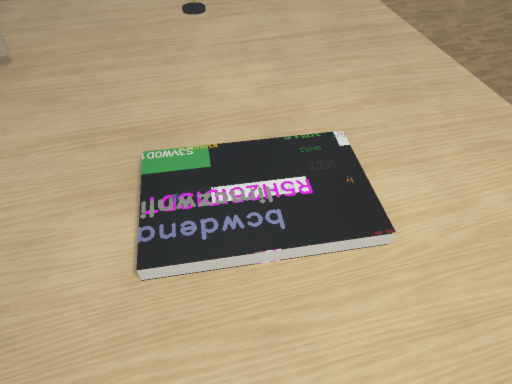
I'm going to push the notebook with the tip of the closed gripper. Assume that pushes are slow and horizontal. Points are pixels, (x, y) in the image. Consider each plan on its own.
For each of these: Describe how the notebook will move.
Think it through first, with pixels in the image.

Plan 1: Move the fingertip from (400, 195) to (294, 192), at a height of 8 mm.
Center of mass: (257, 194)
Looking along the push, its line passes 1 mm right of the center of mass.
That leaves almost no lever to turn it.
Answer: It slides along with almost no turn.

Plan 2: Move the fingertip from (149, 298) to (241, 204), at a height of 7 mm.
Center of mass: (257, 194)
Looking along the push, its line passes 2 mm left of the center of mass.
The fingertip meets that side 46° from head-on, so it slides along it, and the force ends up left of the center of mass.
That turns it clockwise.
Answer: It slides, and turns clockwise by about 10° (seen from above).

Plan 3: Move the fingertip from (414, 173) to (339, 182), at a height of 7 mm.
Center of mass: (257, 194)
Looking along the push, its line passes 1 mm right of the center of mass.
That leaves almost no lever to turn it.
Answer: It slides along with almost no turn.

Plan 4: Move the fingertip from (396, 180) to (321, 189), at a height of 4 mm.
Center of mass: (257, 194)
The line of the push goes through the center of mass.
That leaves almost no lever to turn it.
Answer: It slides along with almost no turn.
